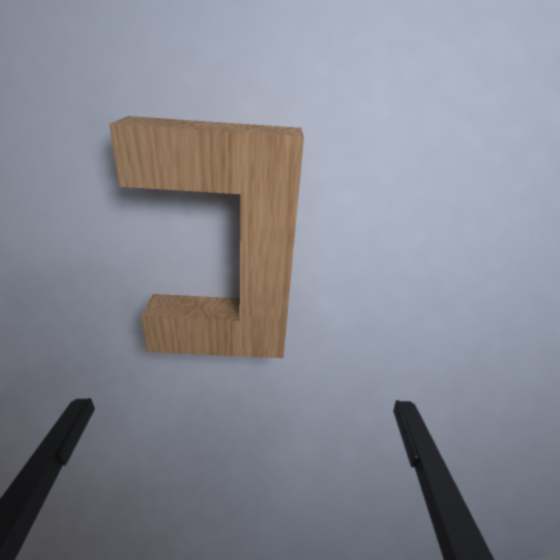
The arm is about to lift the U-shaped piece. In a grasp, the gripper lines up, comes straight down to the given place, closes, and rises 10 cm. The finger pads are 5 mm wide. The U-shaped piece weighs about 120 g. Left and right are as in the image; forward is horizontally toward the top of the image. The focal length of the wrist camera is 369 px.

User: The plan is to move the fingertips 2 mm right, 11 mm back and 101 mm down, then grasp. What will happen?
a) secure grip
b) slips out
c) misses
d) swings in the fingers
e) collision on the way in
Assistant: c

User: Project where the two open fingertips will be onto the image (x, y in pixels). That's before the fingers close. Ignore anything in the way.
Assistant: (178, 272) and (347, 274)

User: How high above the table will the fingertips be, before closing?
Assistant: 29 mm
